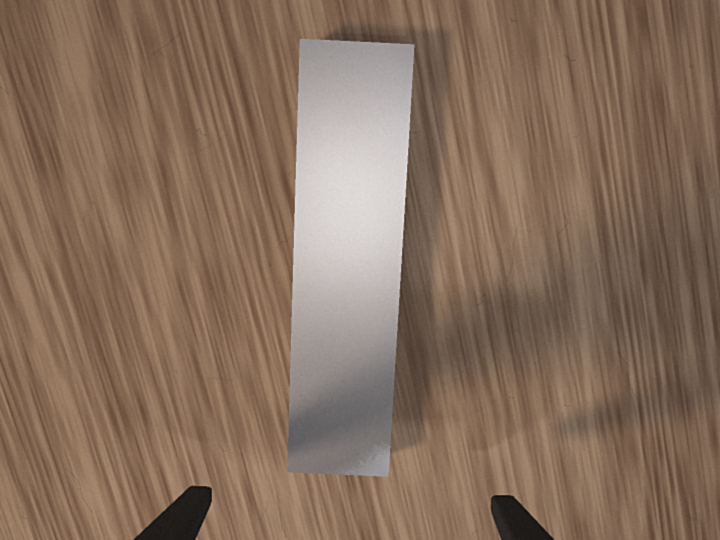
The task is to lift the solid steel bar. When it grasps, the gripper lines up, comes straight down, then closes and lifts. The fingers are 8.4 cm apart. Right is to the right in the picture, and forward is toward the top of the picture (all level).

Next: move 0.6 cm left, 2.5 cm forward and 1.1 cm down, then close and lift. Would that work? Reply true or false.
false
